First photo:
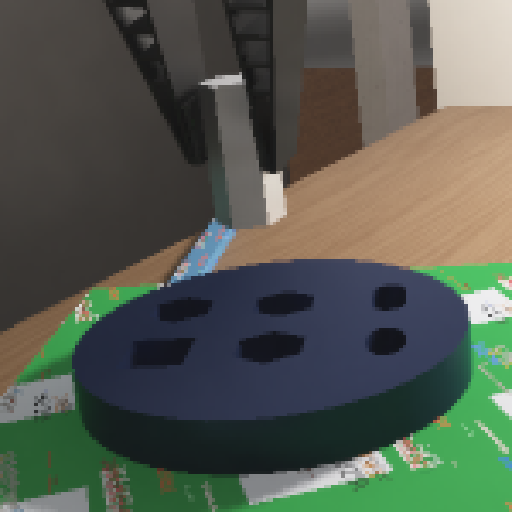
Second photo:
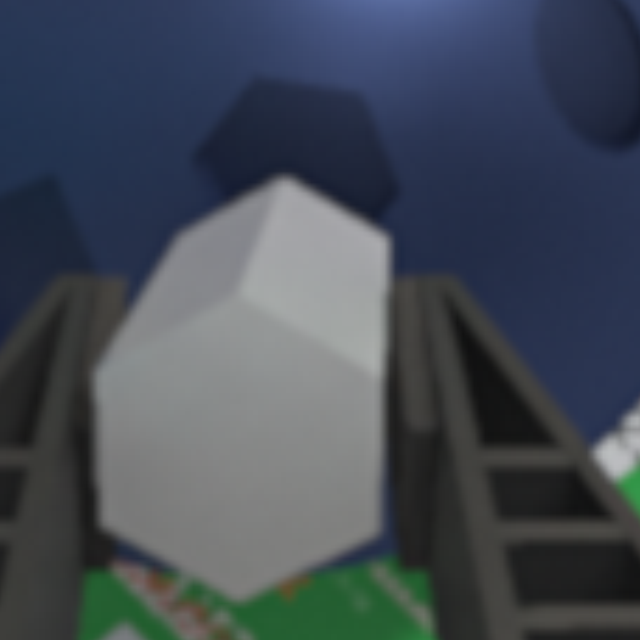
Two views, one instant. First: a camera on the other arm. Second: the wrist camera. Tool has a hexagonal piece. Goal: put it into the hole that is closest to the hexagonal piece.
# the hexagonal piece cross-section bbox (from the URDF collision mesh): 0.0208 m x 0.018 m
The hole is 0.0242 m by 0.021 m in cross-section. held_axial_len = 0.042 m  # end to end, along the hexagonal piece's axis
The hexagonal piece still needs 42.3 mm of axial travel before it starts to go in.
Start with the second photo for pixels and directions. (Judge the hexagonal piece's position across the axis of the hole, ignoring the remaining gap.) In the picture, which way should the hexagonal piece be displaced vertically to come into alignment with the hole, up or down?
Up
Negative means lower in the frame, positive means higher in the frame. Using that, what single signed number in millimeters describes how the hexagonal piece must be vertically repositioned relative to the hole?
+4 mm
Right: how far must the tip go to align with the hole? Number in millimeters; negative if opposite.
-2
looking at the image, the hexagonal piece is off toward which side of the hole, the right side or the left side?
the right side
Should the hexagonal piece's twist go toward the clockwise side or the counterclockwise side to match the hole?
counterclockwise
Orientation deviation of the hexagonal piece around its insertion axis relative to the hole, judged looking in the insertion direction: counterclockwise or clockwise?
clockwise
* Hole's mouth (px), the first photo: (269, 346)
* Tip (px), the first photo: (251, 219)
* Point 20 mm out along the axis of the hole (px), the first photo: (261, 285)
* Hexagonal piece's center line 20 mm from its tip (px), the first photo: (242, 153)
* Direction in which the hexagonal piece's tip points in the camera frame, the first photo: [0.12, 0.97, 0.22]
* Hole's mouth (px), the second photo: (295, 175)
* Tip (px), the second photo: (283, 294)
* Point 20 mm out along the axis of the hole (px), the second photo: (283, 208)
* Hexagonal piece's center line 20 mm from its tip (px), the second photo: (265, 357)
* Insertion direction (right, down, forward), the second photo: [0.08, -0.30, 0.95]
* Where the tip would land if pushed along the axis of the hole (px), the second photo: (308, 206)
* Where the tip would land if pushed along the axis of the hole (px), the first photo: (268, 352)
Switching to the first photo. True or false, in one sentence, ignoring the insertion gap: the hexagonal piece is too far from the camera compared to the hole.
False, it is not too far from the camera.
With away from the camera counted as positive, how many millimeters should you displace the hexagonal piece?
4 mm
